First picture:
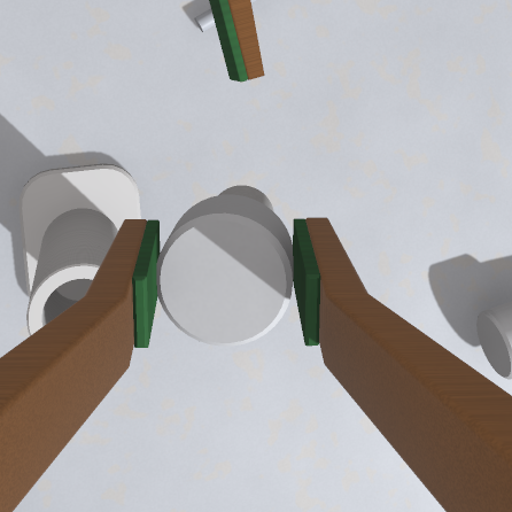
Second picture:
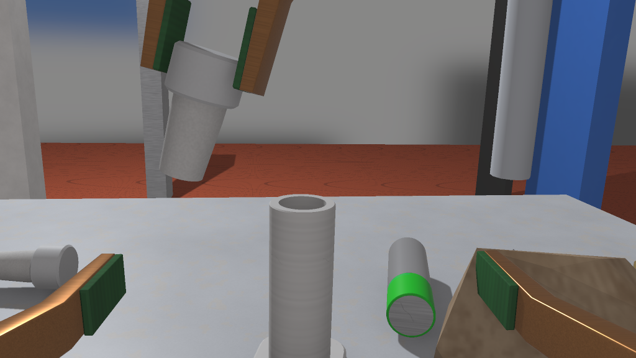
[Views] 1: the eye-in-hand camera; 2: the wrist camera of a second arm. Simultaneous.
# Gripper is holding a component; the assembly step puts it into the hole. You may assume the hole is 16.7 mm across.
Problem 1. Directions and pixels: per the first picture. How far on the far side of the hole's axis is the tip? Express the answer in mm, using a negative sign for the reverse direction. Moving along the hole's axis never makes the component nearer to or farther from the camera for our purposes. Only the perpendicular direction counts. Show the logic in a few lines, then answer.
The first picture: tip at (242, 216), hole at (81, 316)
The second picture: tip at (181, 173), hole at (302, 202)
Let g be the gap along the axis, d the offset away from the first picture's camera, and s the offset to the right in the first picture
s ≈ 39.1 mm
In the first picture it looks -18.4 mm out along the axis: 0.32 g + 0.89 d - 0.32 s = -18.4
In the second picture it looks 8.5 mm out along the axis: 0.96 g + 0.28 d - 0.02 s = 8.5
Solving: g = 13.0 mm, d = -11.3 mm
=> -11.3
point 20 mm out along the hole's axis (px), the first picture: (81, 349)
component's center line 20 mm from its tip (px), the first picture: (233, 246)
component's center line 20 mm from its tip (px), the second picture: (197, 112)
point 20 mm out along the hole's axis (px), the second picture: (303, 146)
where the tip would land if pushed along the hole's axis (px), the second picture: (182, 212)
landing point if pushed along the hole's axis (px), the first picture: (230, 205)
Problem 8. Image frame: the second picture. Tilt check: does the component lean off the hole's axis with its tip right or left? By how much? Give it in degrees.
16° left
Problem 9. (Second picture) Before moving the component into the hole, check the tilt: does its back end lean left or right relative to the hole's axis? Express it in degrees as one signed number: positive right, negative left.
16
